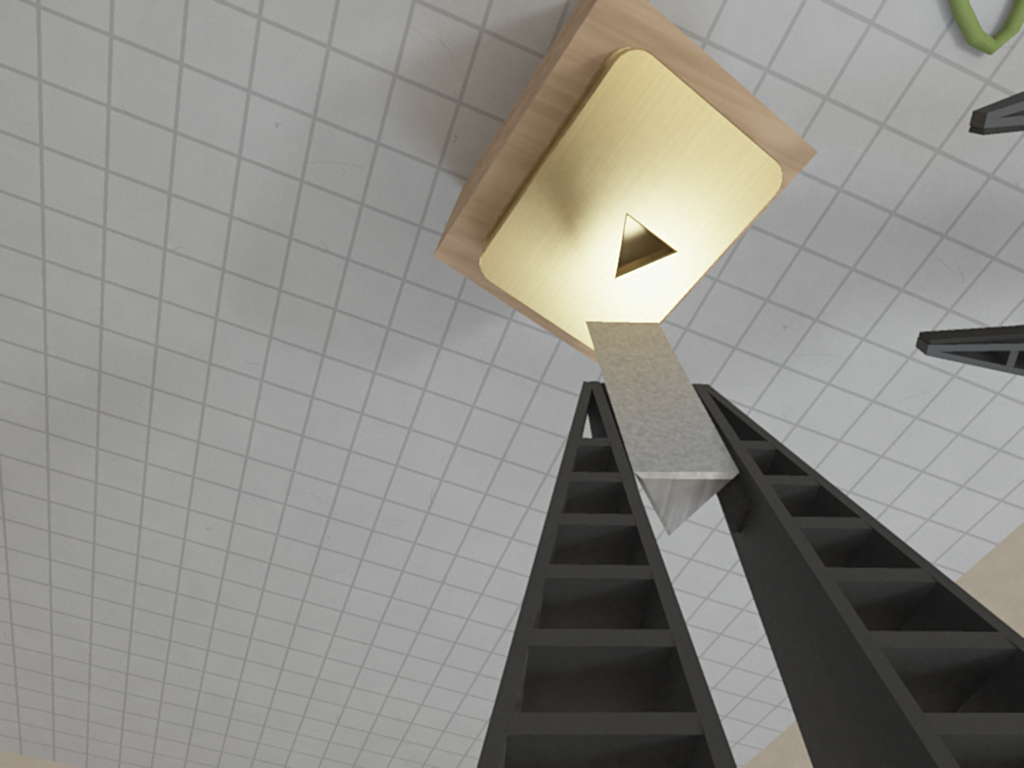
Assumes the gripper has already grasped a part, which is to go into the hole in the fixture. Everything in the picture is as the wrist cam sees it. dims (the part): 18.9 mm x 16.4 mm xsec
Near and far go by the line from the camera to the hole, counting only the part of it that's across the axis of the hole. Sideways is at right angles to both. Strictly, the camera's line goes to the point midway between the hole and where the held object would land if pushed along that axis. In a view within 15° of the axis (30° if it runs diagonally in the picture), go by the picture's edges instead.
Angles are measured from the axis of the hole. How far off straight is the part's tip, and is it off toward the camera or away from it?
5°, toward the camera
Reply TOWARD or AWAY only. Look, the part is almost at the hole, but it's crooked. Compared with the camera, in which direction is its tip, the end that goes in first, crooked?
TOWARD
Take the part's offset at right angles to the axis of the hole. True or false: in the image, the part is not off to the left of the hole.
False
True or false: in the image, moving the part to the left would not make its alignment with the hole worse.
False
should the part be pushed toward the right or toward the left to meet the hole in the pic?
toward the right
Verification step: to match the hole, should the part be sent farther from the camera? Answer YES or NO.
NO
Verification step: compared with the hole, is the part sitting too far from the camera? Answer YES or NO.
YES
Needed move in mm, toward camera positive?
3.7 mm
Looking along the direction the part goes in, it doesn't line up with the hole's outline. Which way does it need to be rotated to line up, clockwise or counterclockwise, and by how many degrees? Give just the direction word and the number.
clockwise 32
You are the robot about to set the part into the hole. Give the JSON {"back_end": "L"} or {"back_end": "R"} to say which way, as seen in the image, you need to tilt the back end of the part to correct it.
{"back_end": "L"}
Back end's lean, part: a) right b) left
a
